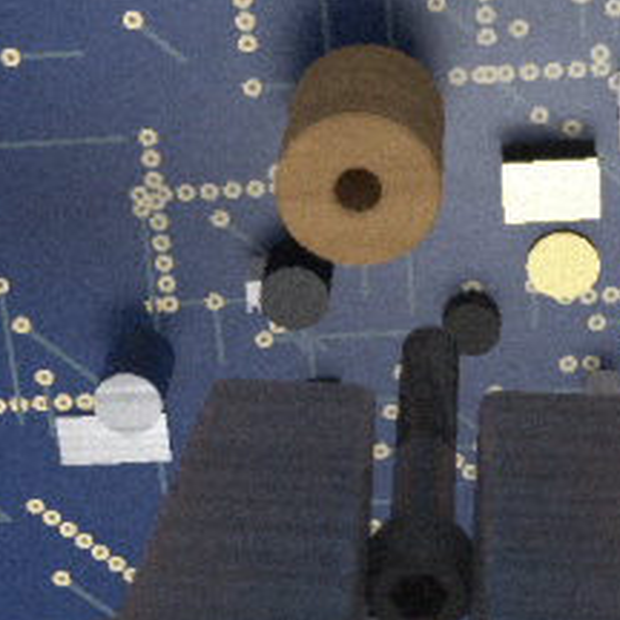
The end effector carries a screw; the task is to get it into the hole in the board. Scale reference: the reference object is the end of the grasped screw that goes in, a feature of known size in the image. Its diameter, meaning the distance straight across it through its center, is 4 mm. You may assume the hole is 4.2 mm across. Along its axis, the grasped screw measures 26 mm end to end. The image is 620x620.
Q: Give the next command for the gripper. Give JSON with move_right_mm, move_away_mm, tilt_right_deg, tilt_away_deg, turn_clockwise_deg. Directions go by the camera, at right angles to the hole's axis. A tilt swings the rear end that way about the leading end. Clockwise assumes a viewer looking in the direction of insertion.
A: {"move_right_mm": -6.5, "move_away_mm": 6.6, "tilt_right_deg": 0, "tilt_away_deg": -3, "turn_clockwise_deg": 0}
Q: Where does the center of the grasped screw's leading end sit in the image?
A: x=430, y=349
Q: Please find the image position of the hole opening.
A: x=357, y=192
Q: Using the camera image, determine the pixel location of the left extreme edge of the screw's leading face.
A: x=401, y=346
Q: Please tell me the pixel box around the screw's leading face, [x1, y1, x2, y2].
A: [401, 323, 459, 373]
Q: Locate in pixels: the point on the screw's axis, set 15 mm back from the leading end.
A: x=424, y=481
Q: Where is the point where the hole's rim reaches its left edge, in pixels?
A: x=333, y=190
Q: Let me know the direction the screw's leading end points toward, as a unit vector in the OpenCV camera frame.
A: [0.02, -0.40, 0.91]
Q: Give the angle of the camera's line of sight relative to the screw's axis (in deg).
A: 32°
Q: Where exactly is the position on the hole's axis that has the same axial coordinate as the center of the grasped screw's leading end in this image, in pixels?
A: x=328, y=424
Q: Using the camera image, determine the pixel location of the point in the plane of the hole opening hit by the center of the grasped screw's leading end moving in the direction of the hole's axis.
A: x=440, y=129
